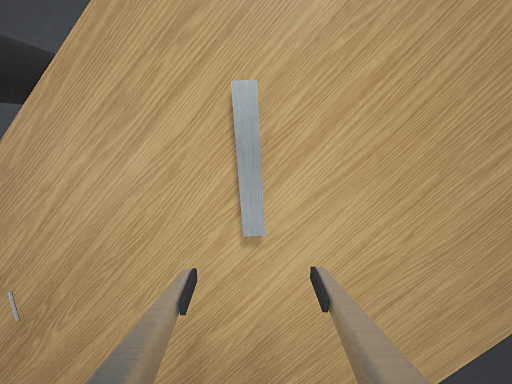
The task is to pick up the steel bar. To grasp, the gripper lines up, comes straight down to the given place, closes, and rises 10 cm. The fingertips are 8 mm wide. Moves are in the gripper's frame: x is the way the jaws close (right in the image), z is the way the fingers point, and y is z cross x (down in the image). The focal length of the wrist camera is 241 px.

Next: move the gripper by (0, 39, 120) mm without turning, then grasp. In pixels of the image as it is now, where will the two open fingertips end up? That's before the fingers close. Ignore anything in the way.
(224, 237) and (280, 236)

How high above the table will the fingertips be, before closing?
7 mm

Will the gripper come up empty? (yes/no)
yes
